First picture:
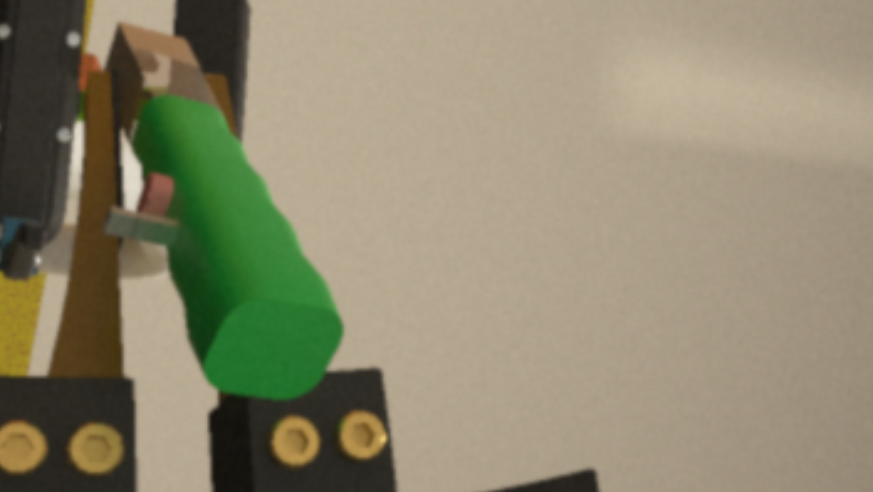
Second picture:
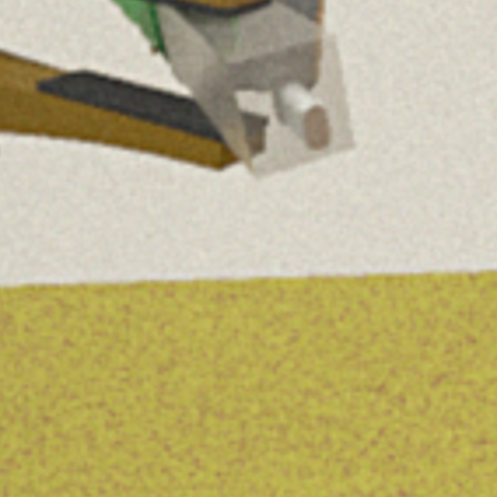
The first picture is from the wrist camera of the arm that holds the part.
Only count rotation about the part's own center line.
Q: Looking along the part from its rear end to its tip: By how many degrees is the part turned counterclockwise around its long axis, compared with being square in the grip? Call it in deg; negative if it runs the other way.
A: -12.6
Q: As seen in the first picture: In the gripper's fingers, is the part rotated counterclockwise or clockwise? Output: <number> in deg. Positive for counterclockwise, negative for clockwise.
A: -12.6
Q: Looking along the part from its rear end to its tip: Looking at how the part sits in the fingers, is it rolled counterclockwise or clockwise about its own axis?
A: clockwise
